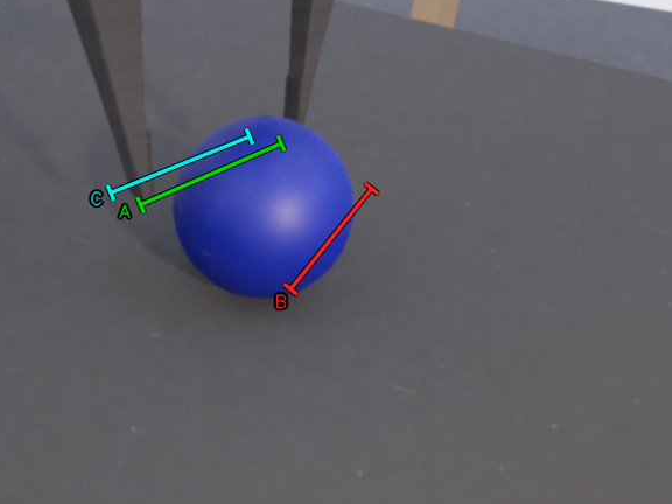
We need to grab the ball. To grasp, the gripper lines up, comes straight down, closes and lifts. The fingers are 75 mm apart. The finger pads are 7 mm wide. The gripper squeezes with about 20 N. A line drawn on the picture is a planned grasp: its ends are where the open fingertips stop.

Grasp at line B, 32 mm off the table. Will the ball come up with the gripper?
No.
